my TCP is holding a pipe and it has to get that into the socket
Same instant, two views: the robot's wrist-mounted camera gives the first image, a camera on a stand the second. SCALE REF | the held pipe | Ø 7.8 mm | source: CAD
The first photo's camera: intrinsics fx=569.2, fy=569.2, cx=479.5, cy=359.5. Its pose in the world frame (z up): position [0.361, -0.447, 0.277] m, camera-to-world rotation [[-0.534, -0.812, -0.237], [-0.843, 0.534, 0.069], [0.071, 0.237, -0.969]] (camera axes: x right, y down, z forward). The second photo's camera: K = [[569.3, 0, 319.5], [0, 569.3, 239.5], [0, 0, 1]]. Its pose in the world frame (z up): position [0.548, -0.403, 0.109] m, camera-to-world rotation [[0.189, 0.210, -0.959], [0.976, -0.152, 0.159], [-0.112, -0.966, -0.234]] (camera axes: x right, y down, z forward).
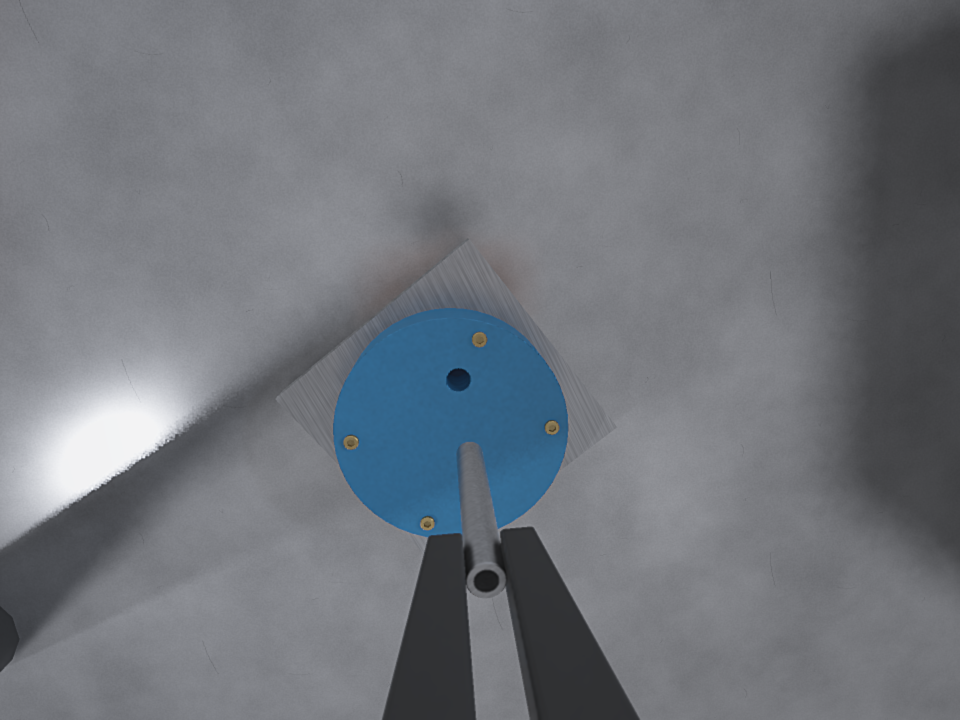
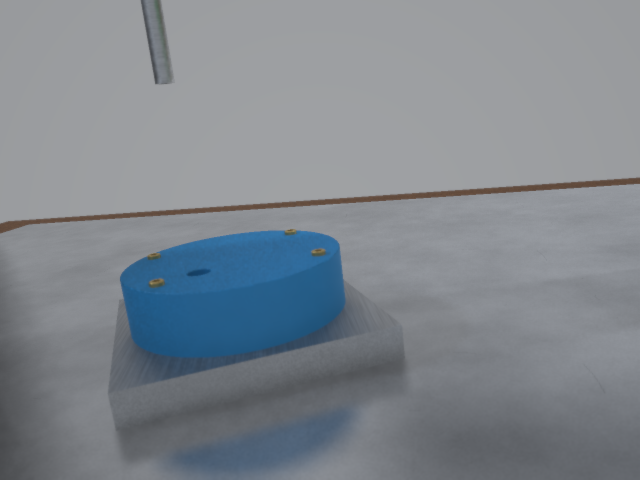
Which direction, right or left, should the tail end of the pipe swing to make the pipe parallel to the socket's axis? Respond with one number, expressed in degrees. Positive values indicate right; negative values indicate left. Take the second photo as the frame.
0.0
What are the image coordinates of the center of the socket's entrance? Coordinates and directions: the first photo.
(458, 380)
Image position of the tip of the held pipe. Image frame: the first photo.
(469, 454)
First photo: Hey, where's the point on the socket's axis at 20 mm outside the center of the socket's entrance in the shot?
(460, 393)
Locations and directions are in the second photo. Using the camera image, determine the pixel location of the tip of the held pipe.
(165, 83)
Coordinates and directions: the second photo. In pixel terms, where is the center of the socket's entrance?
(198, 272)
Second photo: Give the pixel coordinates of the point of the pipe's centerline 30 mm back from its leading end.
(151, 5)
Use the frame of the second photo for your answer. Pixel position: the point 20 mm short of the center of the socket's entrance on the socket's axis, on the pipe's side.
(191, 228)
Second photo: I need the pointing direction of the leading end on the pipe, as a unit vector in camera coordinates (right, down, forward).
[0.11, 0.97, 0.23]
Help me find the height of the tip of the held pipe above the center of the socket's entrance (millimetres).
80.6 mm
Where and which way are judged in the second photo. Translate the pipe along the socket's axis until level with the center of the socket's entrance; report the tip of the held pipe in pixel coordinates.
(197, 272)
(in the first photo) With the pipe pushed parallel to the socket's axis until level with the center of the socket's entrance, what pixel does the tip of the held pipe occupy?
(459, 379)
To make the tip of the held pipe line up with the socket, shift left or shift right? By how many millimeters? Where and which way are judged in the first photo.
left, 0.5 mm
